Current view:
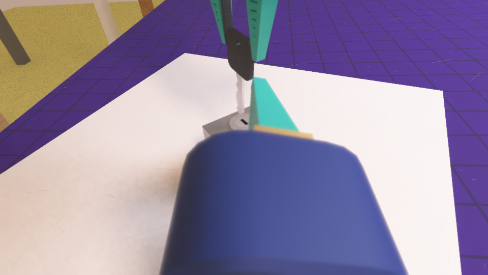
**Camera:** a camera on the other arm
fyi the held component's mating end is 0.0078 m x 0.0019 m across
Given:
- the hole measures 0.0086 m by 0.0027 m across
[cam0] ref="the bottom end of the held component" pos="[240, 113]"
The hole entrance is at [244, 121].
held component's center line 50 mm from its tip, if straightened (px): [234, 47]
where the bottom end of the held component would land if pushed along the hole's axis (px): [241, 122]
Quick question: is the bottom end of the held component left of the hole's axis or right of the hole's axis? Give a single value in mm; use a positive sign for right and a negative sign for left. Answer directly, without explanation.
-2.5
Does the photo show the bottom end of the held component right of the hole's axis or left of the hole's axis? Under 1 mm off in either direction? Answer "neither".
left
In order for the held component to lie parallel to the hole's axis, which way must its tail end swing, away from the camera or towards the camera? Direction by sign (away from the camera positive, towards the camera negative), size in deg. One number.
+6.3
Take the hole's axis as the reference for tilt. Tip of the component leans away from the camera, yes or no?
Yes
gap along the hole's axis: 9.1 mm
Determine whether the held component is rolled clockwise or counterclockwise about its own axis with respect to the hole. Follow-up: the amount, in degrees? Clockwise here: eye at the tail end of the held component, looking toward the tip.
Can't tell exactly from this view: somewhere between 15.0 degrees clockwise and 24.0 degrees counterclockwise. I'd look again from closer, or from another side.
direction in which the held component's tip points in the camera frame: [-0.01, 0.70, 0.72]
